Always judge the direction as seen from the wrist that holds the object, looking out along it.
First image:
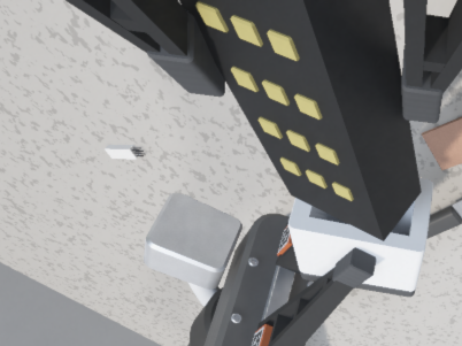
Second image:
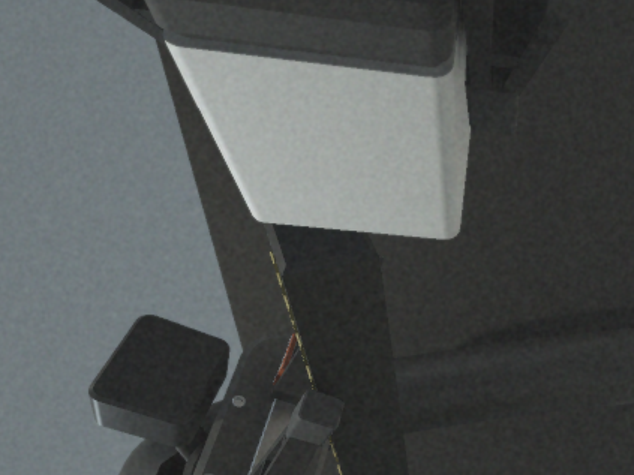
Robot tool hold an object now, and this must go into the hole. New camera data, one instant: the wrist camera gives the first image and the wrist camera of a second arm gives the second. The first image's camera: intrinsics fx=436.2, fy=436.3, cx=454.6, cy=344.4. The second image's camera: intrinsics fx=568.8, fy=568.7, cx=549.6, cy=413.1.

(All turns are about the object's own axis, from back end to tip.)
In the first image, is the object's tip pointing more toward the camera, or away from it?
away

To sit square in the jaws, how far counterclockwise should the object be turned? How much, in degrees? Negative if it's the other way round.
+29
